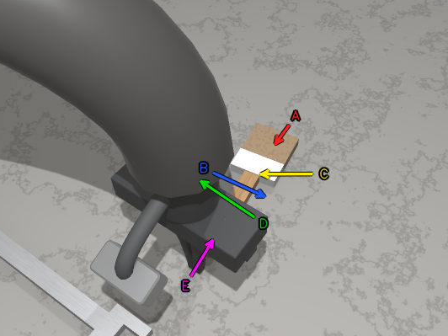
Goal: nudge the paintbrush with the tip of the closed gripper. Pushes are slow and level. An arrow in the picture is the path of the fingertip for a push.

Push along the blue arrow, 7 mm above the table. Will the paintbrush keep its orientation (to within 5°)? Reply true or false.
false

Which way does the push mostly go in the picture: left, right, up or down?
right
